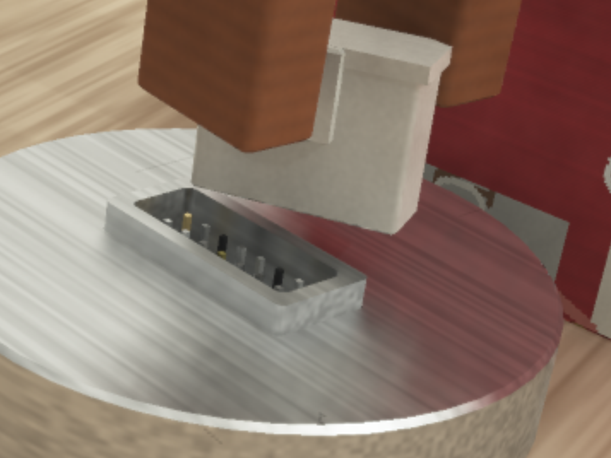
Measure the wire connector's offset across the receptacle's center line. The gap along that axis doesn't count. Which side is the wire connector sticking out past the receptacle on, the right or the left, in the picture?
right
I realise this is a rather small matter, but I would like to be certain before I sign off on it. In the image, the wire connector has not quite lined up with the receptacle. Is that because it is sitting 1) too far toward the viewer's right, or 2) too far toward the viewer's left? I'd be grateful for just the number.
1
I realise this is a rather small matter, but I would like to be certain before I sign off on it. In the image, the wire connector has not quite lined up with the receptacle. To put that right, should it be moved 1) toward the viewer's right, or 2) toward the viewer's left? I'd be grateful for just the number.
2
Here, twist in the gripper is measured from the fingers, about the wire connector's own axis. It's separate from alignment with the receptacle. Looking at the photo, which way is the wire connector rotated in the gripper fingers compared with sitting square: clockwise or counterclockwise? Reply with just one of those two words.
counterclockwise
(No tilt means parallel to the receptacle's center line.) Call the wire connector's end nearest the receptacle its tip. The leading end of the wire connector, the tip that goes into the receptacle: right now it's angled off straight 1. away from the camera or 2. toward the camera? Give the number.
2
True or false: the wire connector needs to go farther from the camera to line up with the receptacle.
False
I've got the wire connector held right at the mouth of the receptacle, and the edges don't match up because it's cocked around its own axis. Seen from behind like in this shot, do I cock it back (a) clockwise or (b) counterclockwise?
a
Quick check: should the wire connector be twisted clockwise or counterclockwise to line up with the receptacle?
clockwise
